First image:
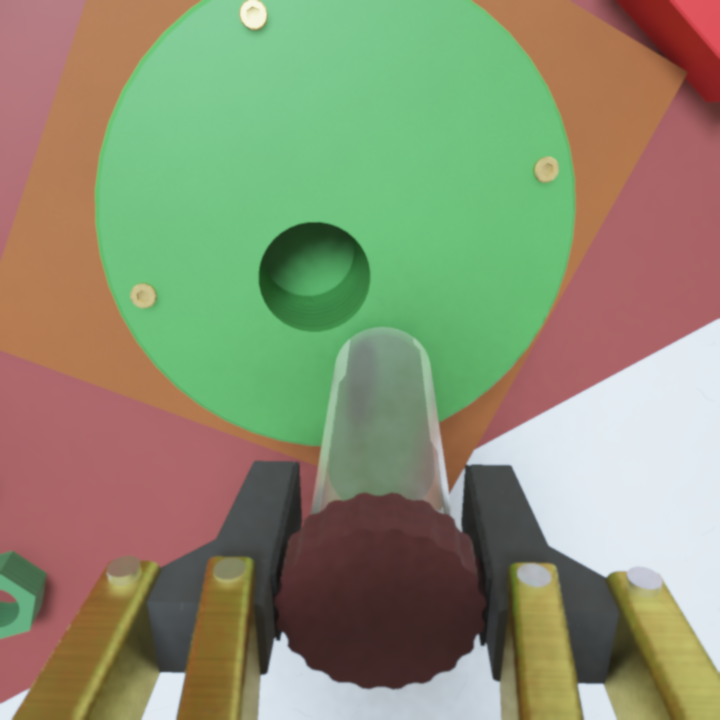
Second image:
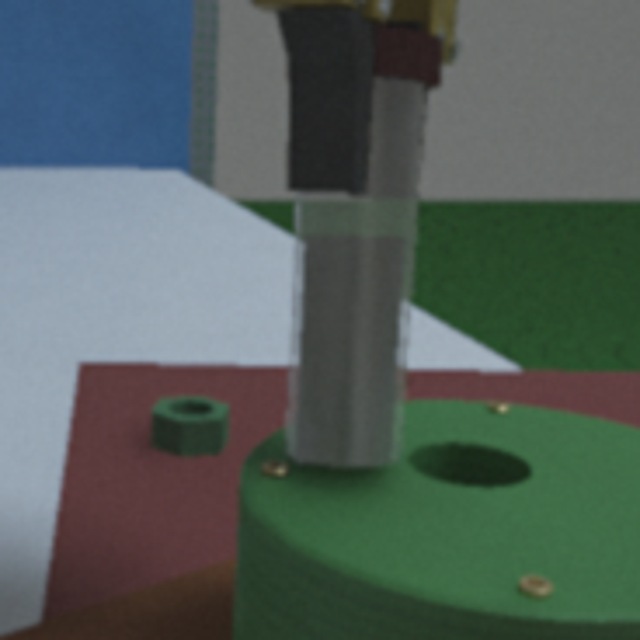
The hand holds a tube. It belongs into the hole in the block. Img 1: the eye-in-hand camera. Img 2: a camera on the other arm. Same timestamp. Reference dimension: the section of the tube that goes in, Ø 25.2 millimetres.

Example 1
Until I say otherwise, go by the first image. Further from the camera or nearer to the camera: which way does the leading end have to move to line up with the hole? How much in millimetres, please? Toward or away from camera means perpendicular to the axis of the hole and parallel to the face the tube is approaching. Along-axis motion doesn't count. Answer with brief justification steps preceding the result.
The first image: leading end at x=382, y=370, hole at x=314, y=278
The second image: leading end at x=342, y=459, hole at x=469, y=464
Let g be the gap along the axis, d the offset away from the first image's camera, and s the offset to the right in the first image
s ≈ 8.3 mm
In the first image it looks 27.6 mm out along the axis: 0.23 g + 0.97 d - 0.1 s = 27.6
In the second image it looks -2.2 mm out along the axis: 0.94 g - 0.05 d - 0.34 s = -2.2
Solving: g = 2.2 mm, d = 28.8 mm
So: 28.8 mm nearer
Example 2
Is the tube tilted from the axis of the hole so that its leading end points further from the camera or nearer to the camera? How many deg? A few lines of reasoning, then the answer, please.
Leading end at x=382, y=370
50 mm back along its center line: x=381, y=476
If it were straight, that would be at x=420, y=458
The difference has a component of 5.1 px further from the camera
At about 4.46 px/mm, that's 5.1 / 4.46 = 1.1 mm
Its tail end leans asin(1.1 / 50) = 1° that way, so its leading end points nearer to the camera
So: 1 degree nearer
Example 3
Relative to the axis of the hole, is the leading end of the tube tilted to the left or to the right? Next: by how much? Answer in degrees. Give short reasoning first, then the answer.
Leading end at x=382, y=370
50 mm back along its center line: x=381, y=476
If it were straight, that would be at x=420, y=458
The difference has a component of 43.1 px to the left
At about 5.09 px/mm, that's 43.1 / 5.09 = 8.5 mm
Its tail end leans asin(8.5 / 50) = 10° that way, so its leading end points to the right
So: 10 degrees right
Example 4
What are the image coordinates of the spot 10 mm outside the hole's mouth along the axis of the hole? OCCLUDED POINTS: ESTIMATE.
x=317, y=287
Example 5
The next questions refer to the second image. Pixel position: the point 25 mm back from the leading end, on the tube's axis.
x=349, y=345
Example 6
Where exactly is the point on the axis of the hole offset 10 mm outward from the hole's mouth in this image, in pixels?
x=475, y=422
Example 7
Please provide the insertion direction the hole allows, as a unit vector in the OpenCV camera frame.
[-0.06, 0.91, 0.42]
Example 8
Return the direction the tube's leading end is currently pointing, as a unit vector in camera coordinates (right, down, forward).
[-0.04, 0.97, 0.26]
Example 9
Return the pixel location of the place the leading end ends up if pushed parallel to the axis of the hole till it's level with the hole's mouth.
x=342, y=468
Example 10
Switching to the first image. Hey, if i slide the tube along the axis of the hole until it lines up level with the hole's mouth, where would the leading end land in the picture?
x=381, y=367
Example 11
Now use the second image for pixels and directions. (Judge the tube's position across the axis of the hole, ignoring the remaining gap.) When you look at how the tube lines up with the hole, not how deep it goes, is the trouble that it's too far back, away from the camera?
No
